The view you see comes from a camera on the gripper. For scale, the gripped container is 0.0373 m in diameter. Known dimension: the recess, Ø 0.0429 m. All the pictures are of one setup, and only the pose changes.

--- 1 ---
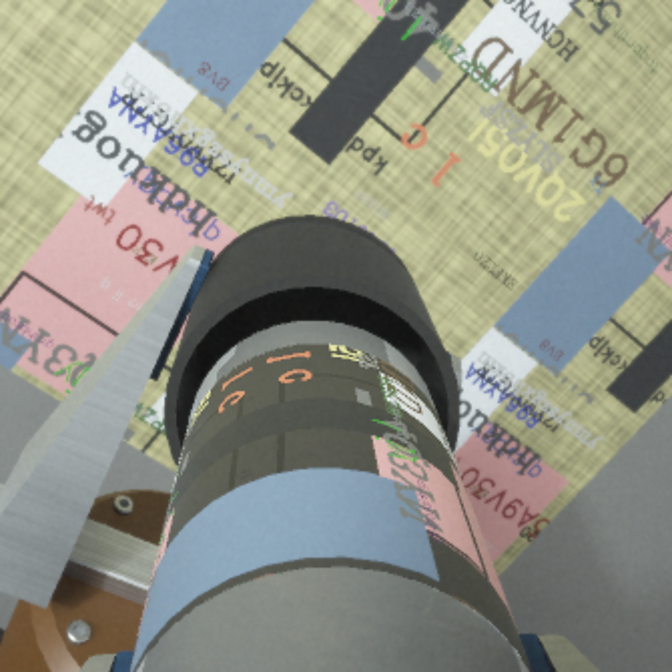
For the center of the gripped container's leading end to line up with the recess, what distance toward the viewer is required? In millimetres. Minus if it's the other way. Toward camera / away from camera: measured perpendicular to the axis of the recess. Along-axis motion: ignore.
0
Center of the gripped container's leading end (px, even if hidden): [312, 431]
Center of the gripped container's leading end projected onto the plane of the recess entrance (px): [311, 416]

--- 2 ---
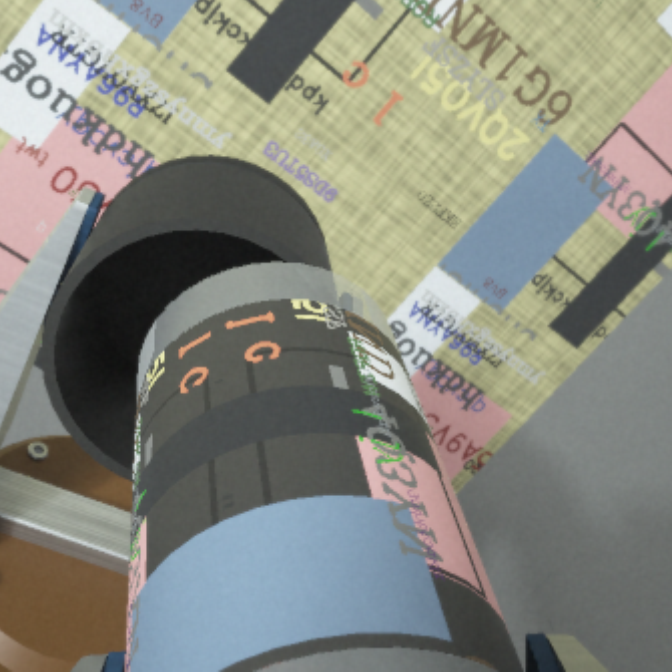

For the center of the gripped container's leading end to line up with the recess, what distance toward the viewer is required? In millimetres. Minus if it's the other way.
-3
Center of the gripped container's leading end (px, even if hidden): [267, 362]
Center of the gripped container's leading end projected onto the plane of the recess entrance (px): [266, 347]

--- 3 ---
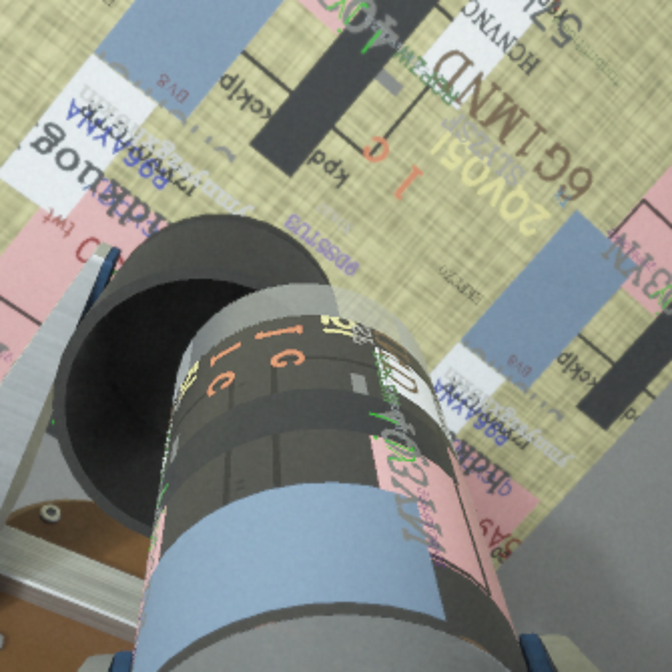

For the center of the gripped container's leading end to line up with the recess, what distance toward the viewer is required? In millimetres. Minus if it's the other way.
-7
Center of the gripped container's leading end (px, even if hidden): [302, 388]
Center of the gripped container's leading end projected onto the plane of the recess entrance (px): [301, 379]

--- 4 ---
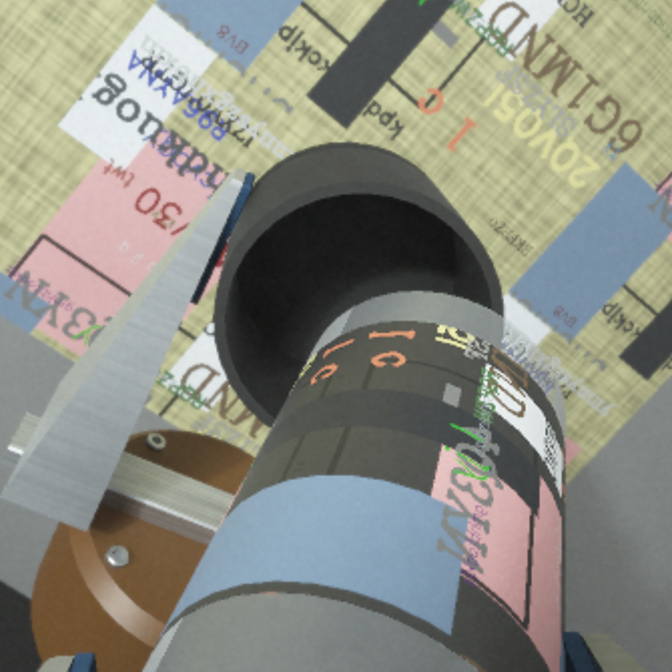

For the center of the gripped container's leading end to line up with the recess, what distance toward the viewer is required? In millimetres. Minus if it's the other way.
+9
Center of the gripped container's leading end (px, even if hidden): [431, 399]
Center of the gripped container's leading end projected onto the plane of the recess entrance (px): [418, 362]

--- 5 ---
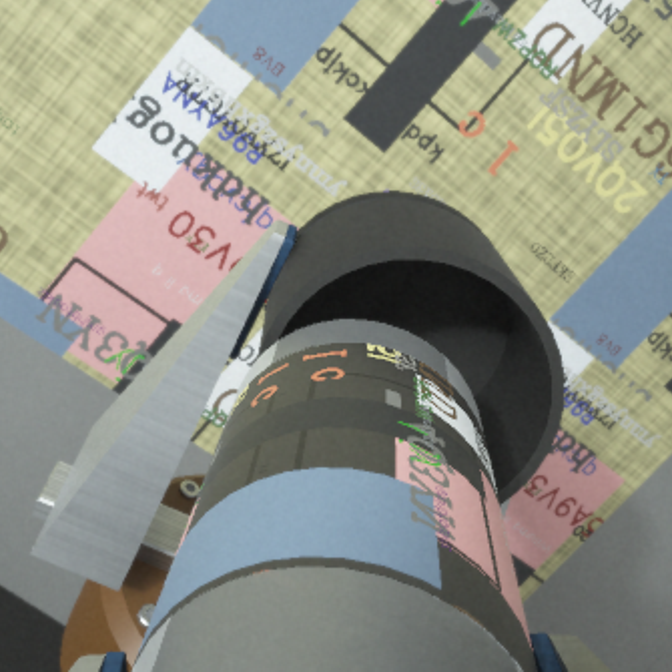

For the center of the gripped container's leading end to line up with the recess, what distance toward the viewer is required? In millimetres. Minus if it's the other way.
+4
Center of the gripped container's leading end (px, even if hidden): [354, 430]
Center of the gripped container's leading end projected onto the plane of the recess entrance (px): [354, 425]

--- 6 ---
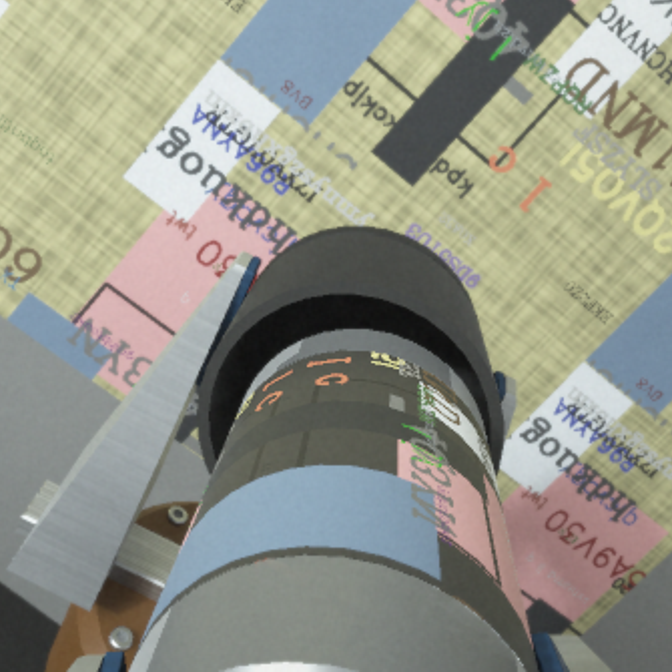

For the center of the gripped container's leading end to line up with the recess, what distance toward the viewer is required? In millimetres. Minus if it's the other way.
+1
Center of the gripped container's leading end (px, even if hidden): [359, 441]
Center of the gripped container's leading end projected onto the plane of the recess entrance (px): [359, 440]

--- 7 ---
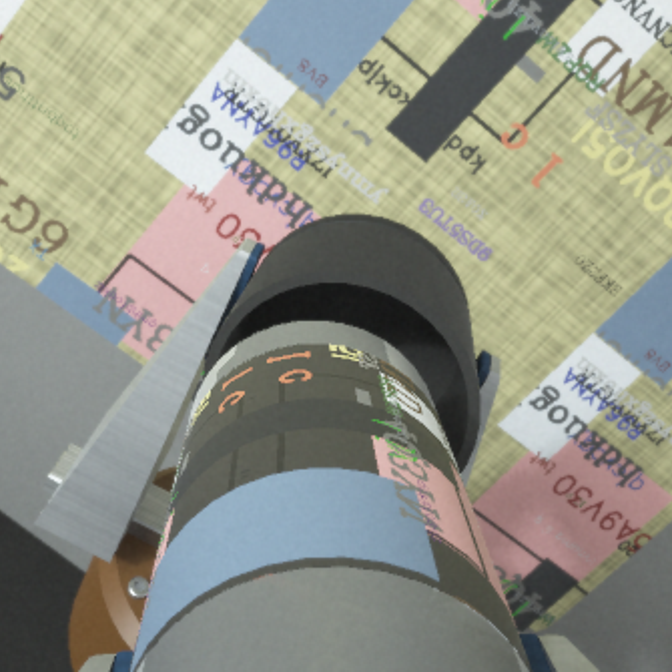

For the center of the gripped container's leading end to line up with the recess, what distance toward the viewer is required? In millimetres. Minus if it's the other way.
-2
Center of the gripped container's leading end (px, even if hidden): [312, 431]
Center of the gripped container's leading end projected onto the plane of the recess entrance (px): [323, 391]

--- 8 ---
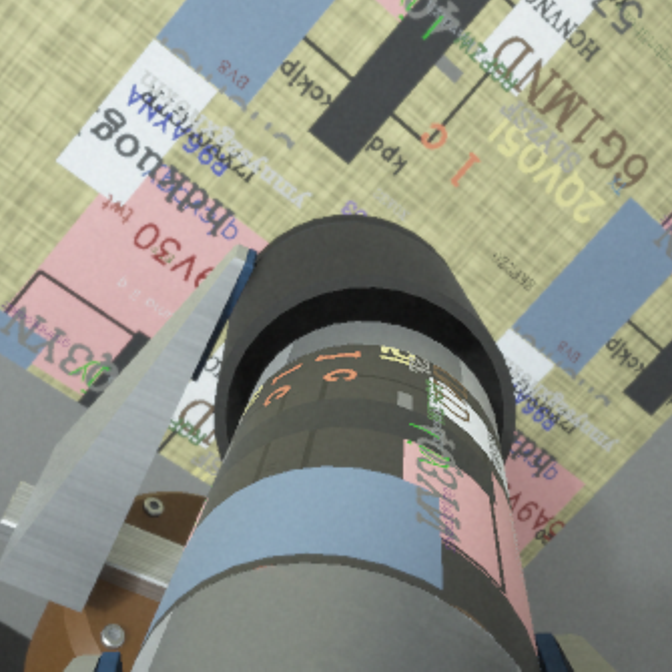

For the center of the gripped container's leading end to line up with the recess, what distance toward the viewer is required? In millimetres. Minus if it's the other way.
+1
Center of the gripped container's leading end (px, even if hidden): [370, 433]
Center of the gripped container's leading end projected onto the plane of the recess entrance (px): [368, 423]
